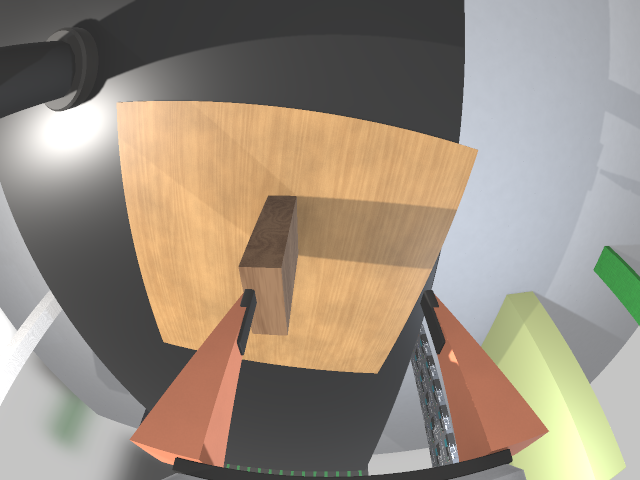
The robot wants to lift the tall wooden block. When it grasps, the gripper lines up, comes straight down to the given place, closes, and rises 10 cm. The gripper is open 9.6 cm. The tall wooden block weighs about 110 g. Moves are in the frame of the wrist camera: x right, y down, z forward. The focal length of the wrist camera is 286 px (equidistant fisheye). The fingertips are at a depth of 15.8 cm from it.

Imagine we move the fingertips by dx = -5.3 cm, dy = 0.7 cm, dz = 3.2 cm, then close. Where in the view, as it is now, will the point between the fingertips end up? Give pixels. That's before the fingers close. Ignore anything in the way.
(259, 298)

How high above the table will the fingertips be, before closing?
10.4 cm

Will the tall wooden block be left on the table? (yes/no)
no
